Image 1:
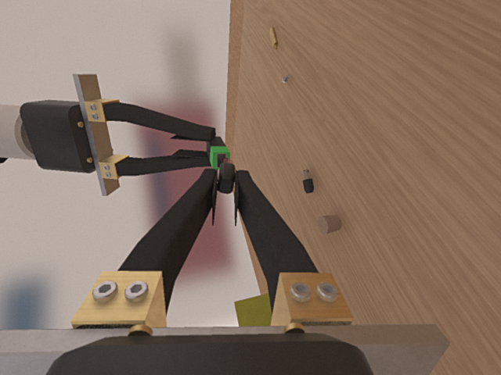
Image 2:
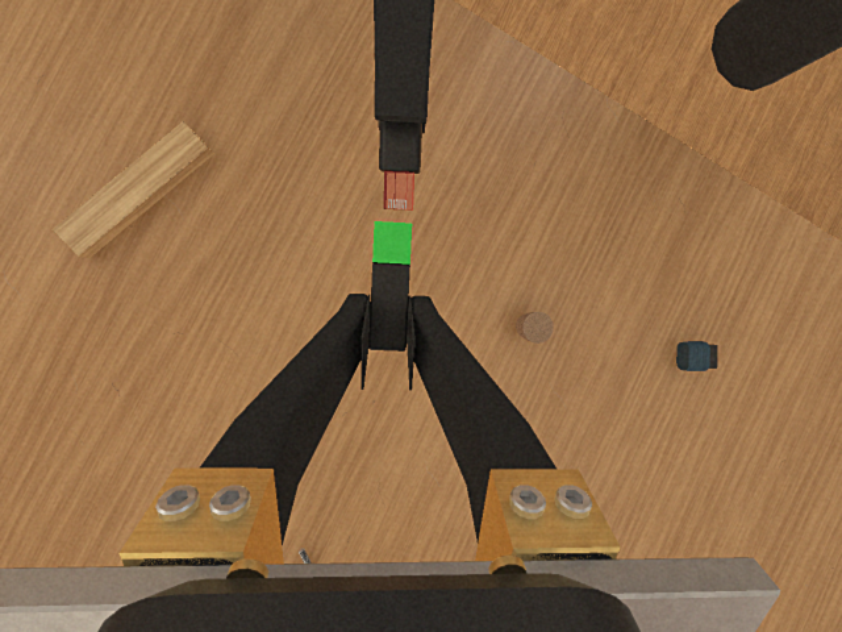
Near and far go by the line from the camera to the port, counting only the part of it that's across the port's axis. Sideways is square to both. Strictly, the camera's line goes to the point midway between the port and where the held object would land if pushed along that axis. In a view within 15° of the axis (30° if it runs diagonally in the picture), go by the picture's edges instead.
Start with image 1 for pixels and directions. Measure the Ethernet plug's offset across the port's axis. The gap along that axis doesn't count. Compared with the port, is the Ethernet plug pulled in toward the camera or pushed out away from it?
Pushed out
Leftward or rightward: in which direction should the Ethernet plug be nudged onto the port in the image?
Leftward
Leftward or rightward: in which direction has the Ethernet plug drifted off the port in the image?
Rightward
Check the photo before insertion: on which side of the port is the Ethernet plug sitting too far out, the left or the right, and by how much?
The right, 2 mm
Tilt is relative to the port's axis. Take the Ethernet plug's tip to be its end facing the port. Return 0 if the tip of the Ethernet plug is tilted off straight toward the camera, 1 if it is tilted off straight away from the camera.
1
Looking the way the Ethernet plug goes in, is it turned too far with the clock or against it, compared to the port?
With it
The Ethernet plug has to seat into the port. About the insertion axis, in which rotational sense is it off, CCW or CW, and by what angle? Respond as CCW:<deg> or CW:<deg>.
CW:7
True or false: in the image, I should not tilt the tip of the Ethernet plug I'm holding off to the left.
False
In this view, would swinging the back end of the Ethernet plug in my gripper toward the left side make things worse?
Yes
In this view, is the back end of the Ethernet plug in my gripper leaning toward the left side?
Yes
